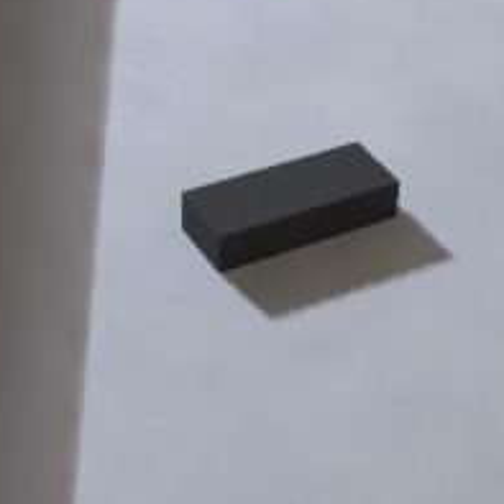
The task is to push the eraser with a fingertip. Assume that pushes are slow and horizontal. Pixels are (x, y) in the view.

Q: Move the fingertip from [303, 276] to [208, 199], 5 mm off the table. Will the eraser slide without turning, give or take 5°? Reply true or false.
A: false
